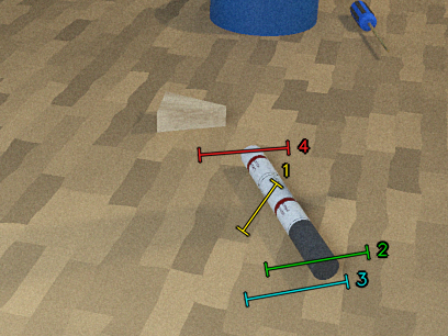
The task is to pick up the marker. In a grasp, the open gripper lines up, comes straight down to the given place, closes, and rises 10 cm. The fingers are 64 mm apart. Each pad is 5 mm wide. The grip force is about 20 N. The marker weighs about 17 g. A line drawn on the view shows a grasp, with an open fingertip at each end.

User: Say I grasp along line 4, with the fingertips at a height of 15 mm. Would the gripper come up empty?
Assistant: Yes.
